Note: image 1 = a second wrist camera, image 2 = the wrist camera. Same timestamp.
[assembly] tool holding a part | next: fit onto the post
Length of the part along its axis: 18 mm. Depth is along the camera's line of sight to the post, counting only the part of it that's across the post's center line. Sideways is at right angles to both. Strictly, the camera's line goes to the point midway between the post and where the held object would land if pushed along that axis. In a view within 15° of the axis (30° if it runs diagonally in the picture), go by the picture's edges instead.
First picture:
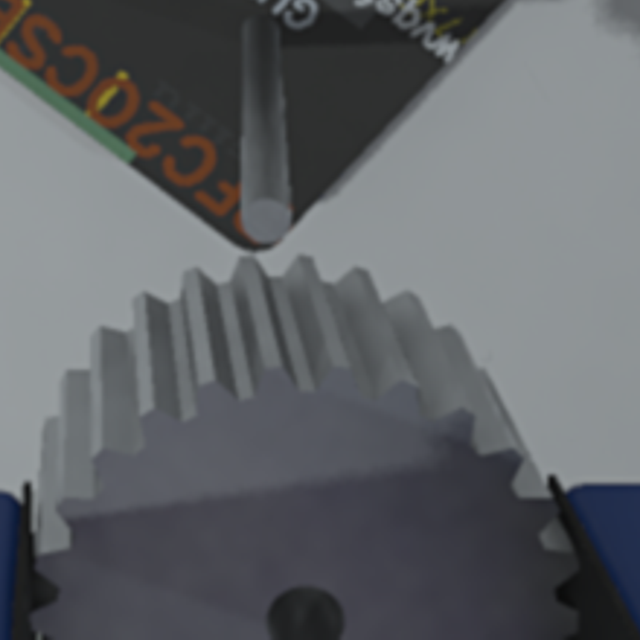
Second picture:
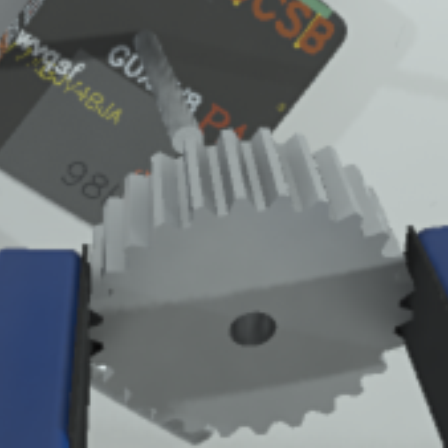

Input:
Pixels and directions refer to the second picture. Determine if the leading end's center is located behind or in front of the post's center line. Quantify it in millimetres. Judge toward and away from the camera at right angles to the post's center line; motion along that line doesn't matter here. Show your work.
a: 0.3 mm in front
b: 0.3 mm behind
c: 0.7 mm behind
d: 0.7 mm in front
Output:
The second picture: leading end at (239, 254), post at (187, 140)
The first picture: leading end at (274, 476), post at (266, 221)
Let g be the gap along the axis, d the offset away from the second picture's camera, and s the offset to the right in the second picture
s ≈ 0.2 mm
In the second picture it looks 19.0 mm out along the axis: 0.45 g + 0.89 d = 19.0
In the first picture it looks 22.4 mm out along the axis: 0.5 g - 0.82 d + 0.28 s = 22.4
Solving: g = 43.6 mm, d = -0.7 mm
Answer: d
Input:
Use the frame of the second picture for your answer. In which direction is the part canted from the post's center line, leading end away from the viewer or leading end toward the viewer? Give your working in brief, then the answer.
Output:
If it were straight, the part would be seen about 35° from end-on
It's seen about 37° from end-on
Its tail end leans 37 - 35 = 2° away from the viewer, so its leading end points toward the viewer
Answer: toward
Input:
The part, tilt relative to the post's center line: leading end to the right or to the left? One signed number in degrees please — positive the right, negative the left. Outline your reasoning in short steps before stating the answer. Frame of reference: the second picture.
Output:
Leading end at (239, 254)
10 mm back along its center line: (246, 294)
If it were straight, that would be at (255, 290)
The difference has a component of 9.8 px to the left
At about 7.28 px/mm, that's 9.8 / 7.28 = 1.3 mm
Its tail end leans asin(1.3 / 10) = 7° that way, so its leading end points to the right
Answer: 7
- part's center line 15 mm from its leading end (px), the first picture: (300, 596)
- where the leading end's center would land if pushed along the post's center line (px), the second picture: (187, 137)
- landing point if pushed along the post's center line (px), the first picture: (266, 226)
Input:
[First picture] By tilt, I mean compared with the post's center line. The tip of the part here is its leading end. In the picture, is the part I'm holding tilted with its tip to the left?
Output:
Yes
